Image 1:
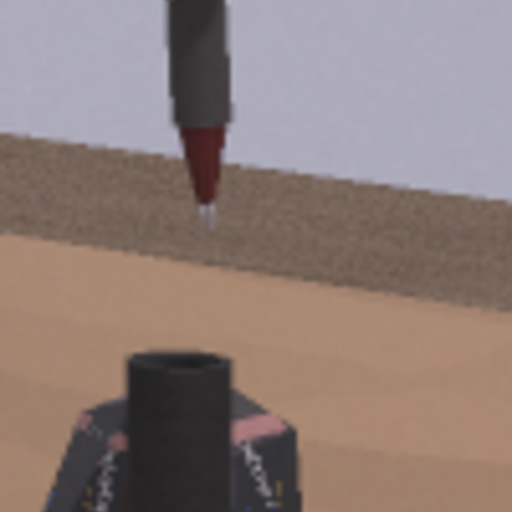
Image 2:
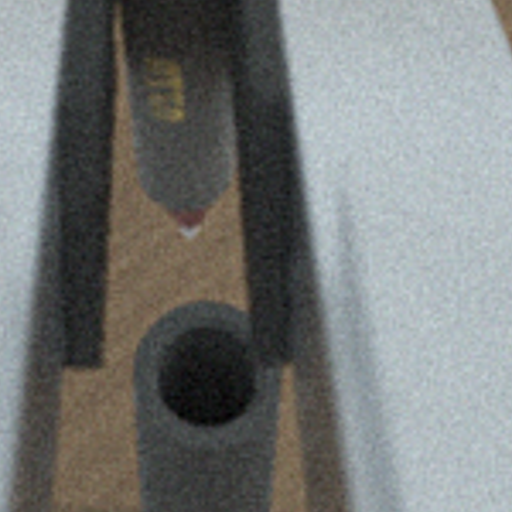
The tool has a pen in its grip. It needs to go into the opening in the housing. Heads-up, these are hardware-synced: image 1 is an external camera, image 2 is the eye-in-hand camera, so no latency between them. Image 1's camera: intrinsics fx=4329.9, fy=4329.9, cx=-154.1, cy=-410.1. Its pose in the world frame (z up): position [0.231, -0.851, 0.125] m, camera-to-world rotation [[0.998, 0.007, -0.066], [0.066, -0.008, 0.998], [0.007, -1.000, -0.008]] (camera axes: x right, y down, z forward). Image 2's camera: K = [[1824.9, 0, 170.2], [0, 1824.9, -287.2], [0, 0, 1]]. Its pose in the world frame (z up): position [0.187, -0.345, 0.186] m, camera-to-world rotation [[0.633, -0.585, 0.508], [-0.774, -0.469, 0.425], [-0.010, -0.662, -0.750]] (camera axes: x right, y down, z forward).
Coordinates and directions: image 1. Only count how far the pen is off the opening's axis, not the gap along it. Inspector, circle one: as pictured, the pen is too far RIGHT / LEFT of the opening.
Right
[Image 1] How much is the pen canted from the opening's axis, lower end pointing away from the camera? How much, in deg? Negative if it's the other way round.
1
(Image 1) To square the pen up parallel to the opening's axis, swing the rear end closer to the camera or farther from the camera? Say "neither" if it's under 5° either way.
neither
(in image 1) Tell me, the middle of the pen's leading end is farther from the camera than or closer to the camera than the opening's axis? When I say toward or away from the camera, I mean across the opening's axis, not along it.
farther
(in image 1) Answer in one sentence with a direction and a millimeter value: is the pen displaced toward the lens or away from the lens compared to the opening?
It is displaced 4.9 mm away from the lens.
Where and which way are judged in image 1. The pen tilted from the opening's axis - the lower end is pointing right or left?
right
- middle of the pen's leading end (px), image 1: (207, 229)
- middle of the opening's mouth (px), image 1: (178, 360)
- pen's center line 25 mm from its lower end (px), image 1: (197, 33)
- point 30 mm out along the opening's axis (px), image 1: (180, 122)
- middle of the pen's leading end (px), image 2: (189, 232)
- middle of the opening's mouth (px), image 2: (207, 373)
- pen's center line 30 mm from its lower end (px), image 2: (178, 69)
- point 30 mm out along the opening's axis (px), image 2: (209, 221)
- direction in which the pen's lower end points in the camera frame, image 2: [0.04, 0.62, 0.79]
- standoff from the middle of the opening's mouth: 1.58 cm
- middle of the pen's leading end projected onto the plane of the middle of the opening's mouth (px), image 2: (190, 310)
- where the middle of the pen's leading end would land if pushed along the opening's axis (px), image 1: (206, 353)
